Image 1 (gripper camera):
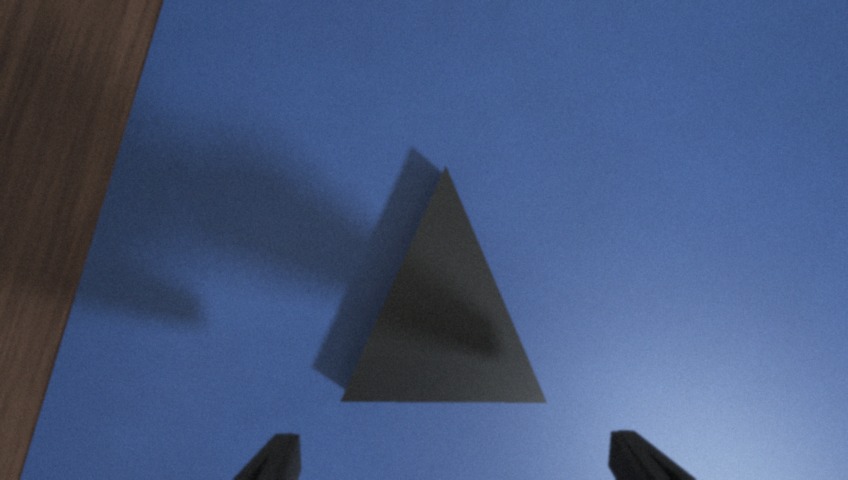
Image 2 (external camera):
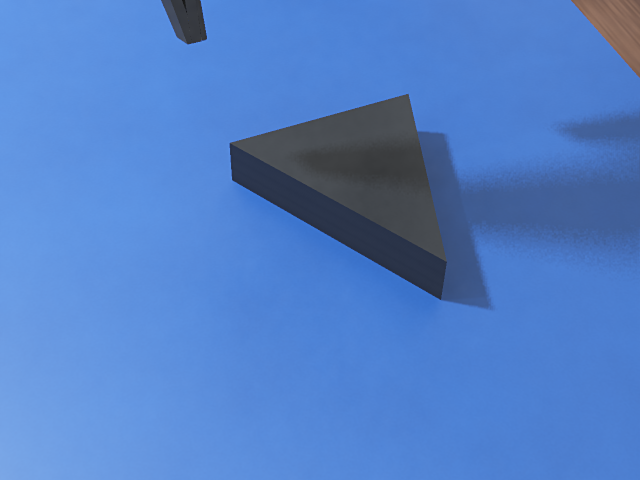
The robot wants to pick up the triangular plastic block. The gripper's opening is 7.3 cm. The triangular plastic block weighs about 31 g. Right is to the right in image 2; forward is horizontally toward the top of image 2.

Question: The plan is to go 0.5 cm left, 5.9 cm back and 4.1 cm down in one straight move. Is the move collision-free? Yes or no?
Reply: No
